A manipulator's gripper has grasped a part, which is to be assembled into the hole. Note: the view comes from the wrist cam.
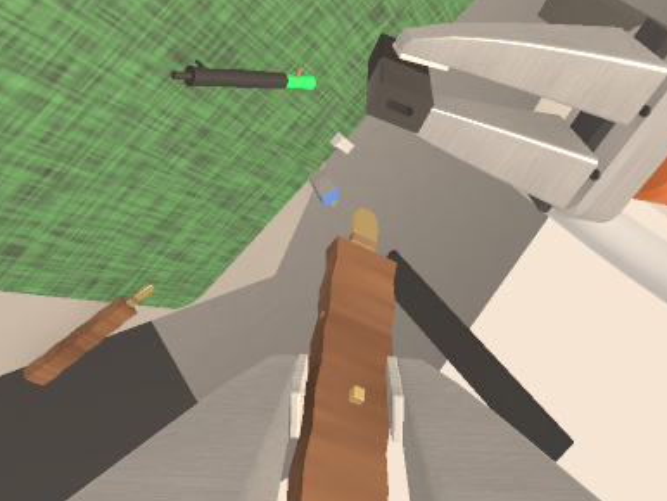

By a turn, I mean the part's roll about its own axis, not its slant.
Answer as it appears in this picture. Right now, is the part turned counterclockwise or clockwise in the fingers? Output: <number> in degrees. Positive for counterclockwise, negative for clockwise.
-28

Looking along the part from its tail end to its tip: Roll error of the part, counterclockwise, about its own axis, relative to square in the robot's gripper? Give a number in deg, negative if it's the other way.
-28

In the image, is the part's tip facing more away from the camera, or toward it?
away

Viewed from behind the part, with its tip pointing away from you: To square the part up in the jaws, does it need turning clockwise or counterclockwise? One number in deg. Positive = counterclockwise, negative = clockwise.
28
